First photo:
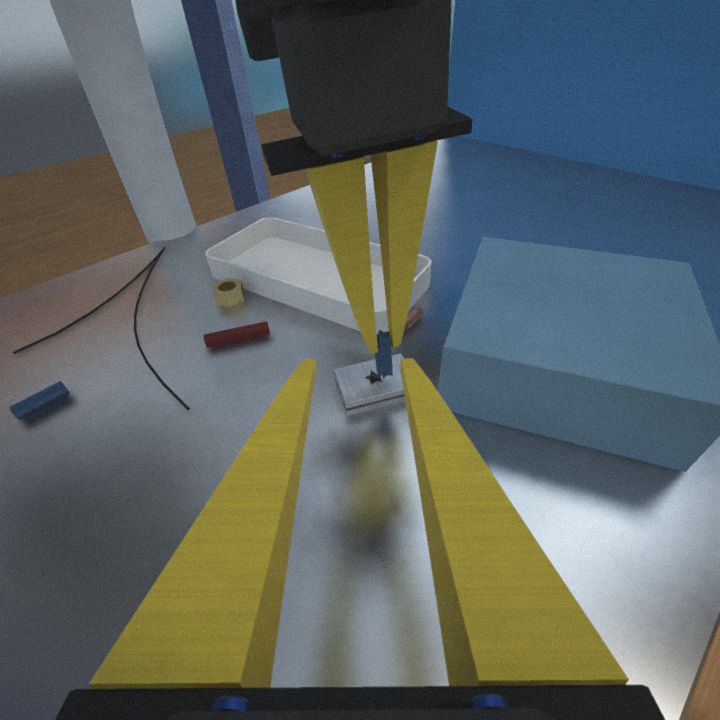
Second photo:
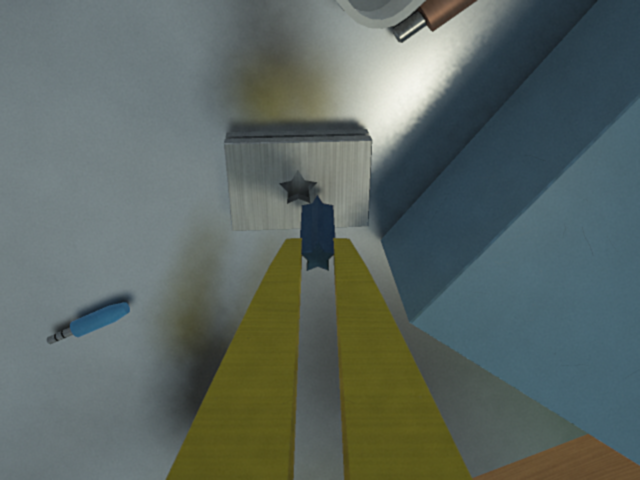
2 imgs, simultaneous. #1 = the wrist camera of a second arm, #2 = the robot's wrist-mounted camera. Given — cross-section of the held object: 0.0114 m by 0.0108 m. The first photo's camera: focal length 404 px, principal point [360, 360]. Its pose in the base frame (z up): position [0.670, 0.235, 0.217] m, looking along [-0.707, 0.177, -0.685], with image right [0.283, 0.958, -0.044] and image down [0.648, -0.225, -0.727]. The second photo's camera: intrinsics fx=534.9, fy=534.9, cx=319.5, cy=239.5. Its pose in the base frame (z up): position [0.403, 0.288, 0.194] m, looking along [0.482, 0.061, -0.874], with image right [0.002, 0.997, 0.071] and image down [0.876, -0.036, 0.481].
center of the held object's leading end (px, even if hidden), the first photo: [385, 372]
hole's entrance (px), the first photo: [374, 377]
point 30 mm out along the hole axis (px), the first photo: [373, 345]
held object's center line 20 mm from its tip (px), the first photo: [383, 351]
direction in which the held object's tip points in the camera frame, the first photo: [0.11, 0.71, 0.70]
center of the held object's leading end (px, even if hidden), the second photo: [317, 209]
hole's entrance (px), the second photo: [298, 188]
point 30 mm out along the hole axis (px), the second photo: [301, 226]
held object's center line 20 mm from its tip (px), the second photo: [317, 235]
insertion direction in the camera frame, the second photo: [-0.07, -0.48, 0.87]
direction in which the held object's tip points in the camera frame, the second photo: [-0.01, -0.49, 0.87]
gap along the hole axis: 7 mm
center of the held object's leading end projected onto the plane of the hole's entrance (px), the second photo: [316, 200]
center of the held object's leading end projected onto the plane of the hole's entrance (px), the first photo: [385, 380]
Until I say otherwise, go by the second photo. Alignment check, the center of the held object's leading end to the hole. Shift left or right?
left
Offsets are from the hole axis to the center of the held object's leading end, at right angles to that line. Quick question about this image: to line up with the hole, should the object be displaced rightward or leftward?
It should be displaced leftward.
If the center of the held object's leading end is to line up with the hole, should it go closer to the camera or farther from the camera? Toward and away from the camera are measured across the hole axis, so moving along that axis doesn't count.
closer
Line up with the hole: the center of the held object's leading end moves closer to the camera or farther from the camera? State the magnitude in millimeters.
6 mm closer
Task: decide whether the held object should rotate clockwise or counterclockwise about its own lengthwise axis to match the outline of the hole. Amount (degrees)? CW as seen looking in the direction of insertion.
0 degrees
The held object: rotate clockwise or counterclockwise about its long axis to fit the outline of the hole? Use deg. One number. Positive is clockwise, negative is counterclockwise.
0
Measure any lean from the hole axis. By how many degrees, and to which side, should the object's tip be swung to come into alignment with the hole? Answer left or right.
4 degrees, left
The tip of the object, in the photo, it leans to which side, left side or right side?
right
